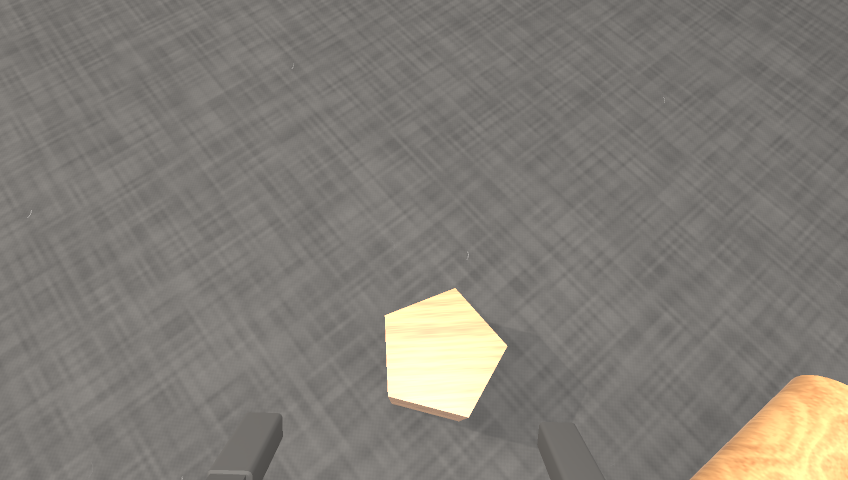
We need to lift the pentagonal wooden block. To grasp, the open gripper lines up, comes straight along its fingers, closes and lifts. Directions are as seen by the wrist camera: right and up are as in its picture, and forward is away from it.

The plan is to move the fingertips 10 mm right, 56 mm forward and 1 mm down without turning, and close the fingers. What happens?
It's held firmly, and lifts cleanly.
